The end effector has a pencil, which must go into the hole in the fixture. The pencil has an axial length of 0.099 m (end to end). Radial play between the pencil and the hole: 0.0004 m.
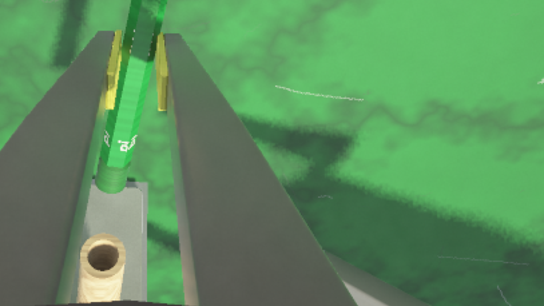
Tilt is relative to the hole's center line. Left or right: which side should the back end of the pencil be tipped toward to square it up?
Left
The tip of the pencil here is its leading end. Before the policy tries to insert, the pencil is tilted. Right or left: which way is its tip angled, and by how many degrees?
Left, 5 degrees
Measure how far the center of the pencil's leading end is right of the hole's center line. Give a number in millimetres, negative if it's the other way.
-0.3
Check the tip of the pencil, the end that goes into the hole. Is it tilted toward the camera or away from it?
Toward the camera
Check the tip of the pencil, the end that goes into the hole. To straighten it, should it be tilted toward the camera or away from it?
Away from it
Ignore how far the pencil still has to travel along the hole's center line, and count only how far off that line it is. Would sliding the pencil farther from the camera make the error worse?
Yes
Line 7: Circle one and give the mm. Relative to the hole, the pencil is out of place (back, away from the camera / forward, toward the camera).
Back, away from the camera, 2.7 mm
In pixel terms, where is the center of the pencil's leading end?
(109, 184)
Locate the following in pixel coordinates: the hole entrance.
(103, 255)
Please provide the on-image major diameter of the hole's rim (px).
32
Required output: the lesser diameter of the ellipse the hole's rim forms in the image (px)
31
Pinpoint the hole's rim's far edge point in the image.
(104, 239)
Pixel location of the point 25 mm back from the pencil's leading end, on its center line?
(125, 112)
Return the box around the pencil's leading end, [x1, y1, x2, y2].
[97, 175, 121, 193]
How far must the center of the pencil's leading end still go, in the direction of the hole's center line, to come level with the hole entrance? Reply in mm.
29.9 mm
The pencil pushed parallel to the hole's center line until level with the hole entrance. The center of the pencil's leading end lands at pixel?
(103, 246)
